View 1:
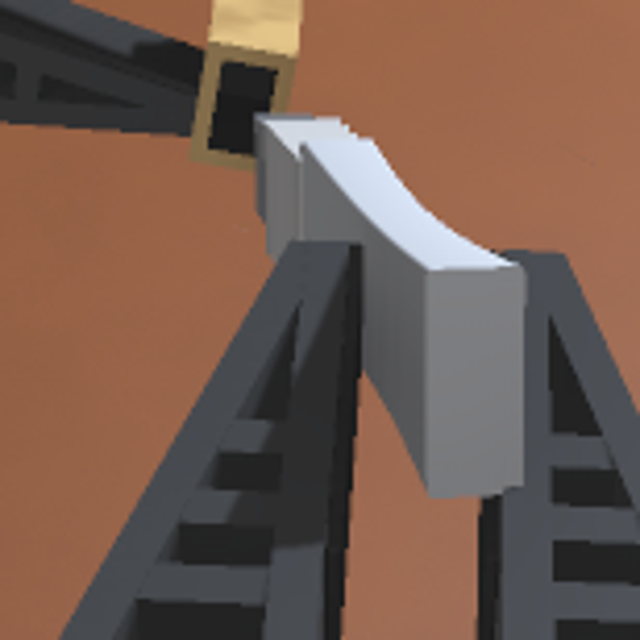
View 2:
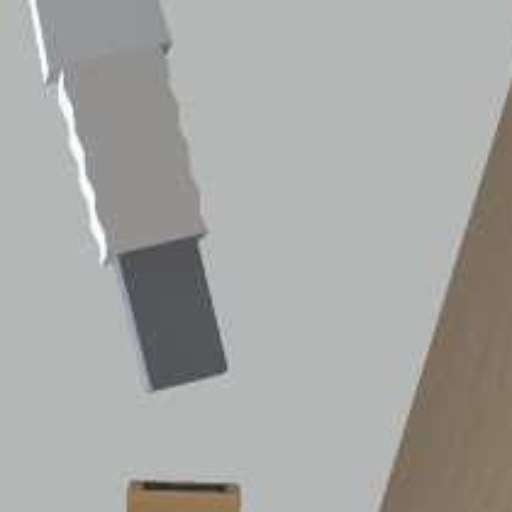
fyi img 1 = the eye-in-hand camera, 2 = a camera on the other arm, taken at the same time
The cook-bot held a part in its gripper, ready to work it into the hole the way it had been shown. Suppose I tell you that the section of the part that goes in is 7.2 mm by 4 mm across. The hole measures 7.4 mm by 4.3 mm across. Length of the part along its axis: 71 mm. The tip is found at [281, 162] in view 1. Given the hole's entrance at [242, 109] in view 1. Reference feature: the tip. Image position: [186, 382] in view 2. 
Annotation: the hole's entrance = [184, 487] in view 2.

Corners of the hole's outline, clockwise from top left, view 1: [222, 59], [278, 69], [261, 158], [206, 148]
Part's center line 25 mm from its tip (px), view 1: [331, 219]
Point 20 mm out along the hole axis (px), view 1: [228, 218]
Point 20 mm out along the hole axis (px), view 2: [192, 252]
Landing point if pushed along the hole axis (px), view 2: [183, 481]
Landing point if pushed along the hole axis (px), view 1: [285, 116]
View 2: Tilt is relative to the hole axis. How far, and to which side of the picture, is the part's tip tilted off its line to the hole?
16.1° to the right
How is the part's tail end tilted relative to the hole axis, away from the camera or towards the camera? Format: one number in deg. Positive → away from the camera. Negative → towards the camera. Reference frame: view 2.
6.8
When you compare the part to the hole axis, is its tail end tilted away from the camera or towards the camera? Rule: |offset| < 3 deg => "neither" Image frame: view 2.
Away
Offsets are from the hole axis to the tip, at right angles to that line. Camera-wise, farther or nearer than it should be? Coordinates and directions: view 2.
Farther
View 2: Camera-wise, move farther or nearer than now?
Nearer
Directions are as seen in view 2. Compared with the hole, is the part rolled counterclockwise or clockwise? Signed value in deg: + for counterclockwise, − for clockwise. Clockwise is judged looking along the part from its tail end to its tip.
10.2
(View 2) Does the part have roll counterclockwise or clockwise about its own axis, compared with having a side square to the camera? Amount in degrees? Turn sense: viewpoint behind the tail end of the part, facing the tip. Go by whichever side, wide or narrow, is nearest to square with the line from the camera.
9.9 deg counterclockwise
